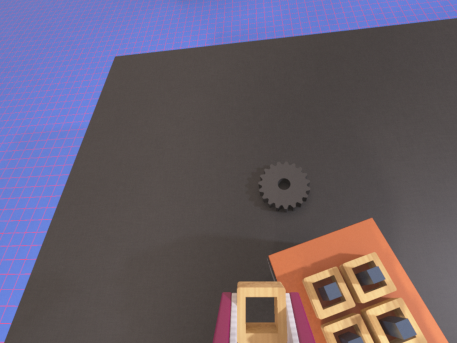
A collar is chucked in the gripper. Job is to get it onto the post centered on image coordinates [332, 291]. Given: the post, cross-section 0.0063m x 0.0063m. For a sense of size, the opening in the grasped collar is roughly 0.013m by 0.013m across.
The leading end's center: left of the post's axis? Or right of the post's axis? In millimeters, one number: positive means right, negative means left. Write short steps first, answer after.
Leading end at [259, 305], post at [332, 291]
Gap along the axis ≈ 14.1 mm
Pushed straight on, it lands at [261, 305]
Its miss has a component of 72.4 px left
Scale that way ≈ 2.07 px/mm
Offset = 72.4 / 2.07 = 35.0 mm
So: -35.0
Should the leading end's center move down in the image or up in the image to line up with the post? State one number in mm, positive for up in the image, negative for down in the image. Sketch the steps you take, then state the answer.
Leading end at [259, 305], post at [332, 291]
Gap along the axis ≈ 14.1 mm
Pushed straight on, it lands at [261, 305]
Its miss has a component of 14.2 px down in the image
Scale that way ≈ 2.35 px/mm
Offset = 14.2 / 2.35 = 6.0 mm
So: +6.0
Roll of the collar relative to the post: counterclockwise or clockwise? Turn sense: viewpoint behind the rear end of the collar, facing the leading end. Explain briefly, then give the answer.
Across its leading end, its midline runs from [237, 305] to [282, 305]
Matched to the post, that would run from [238, 314] to [280, 297]
So it's rolled about 19° clockwise
So: Clockwise
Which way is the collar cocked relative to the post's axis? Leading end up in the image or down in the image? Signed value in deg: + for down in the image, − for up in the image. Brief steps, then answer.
Leading end at [259, 305]
10 mm back along its center line: [261, 313]
If it were straight, that would be at [258, 306]
The difference has a component of 7.6 px down in the image
At about 2.88 px/mm, that's 7.6 / 2.88 = 2.6 mm
Its rear end leans asin(2.6 / 10) = 15° that way, so its leading end points up in the image
So: -15
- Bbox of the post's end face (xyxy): [323, 282, 342, 300]
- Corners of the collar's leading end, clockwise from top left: [237, 281], [281, 281], [283, 331], [237, 331]
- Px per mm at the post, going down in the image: 2.3
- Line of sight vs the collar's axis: 17 deg
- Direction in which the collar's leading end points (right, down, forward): [0.00, 0.25, 0.97]
